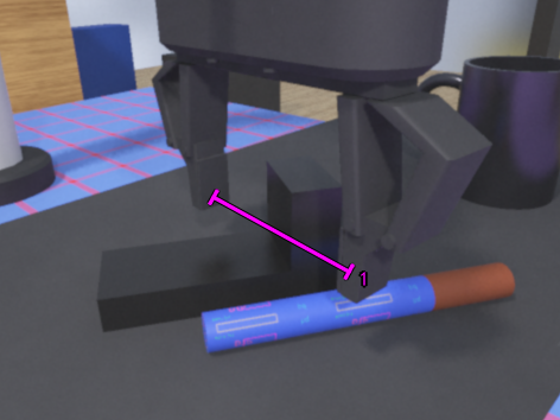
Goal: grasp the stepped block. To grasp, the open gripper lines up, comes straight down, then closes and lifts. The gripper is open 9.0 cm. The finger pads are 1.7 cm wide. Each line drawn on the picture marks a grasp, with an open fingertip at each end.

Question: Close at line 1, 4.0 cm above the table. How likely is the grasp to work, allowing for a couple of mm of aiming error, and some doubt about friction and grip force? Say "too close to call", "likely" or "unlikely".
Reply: unlikely
